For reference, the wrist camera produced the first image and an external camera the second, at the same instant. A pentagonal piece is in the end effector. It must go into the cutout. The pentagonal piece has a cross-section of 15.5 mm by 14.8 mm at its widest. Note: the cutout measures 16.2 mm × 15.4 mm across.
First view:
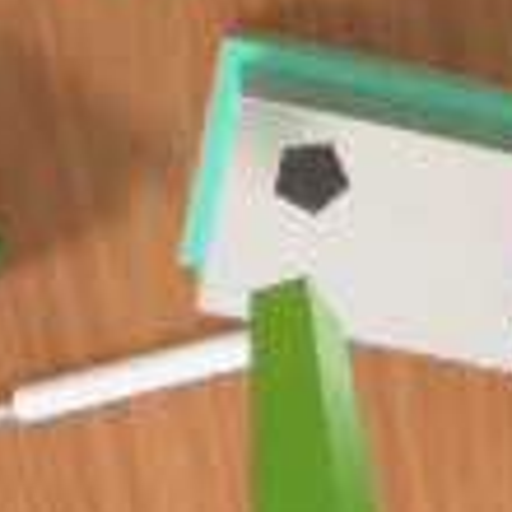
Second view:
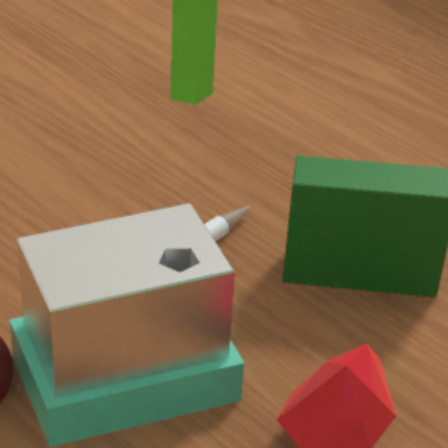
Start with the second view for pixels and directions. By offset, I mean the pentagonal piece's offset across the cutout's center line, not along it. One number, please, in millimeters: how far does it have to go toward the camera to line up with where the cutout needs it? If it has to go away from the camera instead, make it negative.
+8.9 mm
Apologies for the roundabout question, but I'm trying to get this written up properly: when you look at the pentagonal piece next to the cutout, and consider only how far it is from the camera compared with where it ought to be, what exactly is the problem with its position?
It's too far from the camera
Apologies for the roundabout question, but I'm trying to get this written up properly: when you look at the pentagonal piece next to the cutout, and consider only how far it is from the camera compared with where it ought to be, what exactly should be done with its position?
Move it closer to the camera
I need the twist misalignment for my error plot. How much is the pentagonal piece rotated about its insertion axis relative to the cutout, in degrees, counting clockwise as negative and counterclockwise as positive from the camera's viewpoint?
11°
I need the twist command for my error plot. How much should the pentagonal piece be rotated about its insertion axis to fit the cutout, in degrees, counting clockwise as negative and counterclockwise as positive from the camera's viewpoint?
-11°
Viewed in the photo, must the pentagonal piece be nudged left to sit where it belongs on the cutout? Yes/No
Yes
